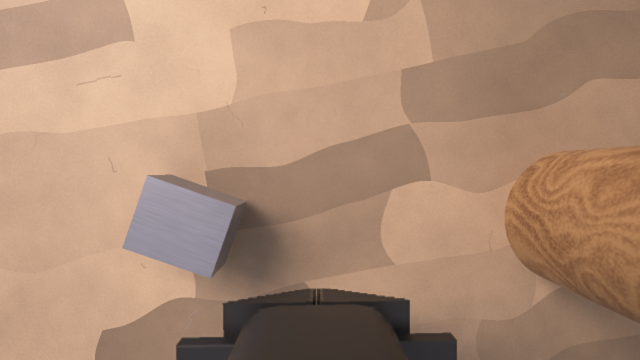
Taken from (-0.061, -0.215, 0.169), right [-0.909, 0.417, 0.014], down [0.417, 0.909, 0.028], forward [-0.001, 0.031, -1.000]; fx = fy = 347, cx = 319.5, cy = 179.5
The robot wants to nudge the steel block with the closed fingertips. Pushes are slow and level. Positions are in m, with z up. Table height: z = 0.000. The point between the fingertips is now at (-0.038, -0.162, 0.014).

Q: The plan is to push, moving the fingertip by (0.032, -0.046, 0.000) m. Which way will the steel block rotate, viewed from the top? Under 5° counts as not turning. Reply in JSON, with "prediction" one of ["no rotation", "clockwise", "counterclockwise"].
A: {"prediction": "no rotation"}
